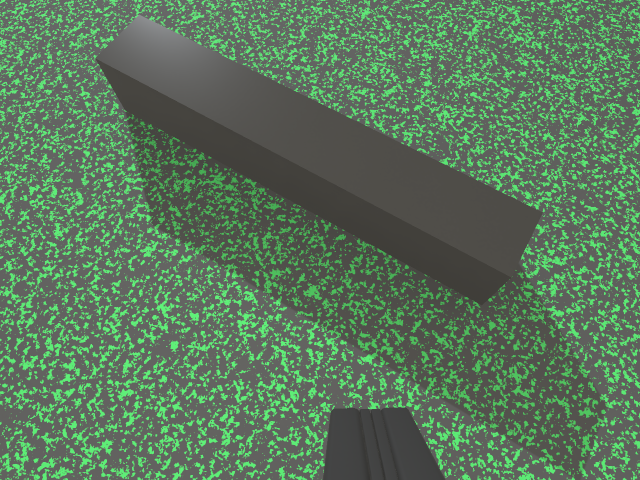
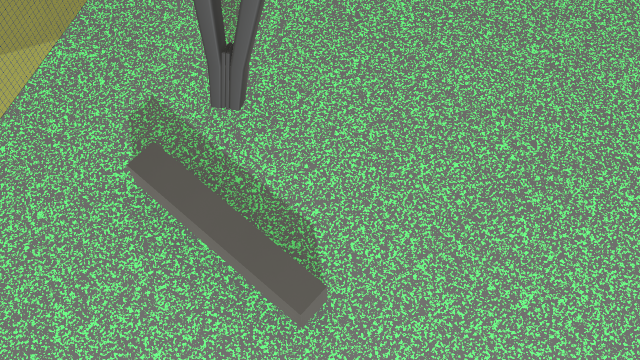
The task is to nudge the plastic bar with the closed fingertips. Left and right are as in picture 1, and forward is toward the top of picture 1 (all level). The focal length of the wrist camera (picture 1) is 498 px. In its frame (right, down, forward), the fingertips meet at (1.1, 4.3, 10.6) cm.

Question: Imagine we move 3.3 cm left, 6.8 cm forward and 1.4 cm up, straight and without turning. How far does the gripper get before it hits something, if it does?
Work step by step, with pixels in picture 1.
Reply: Path of the gripper's tip: (369, 441) to (226, 137)
Height above the table: 1.7 cm to 3.1 cm
Nothing is in the way.
Answer: All the way
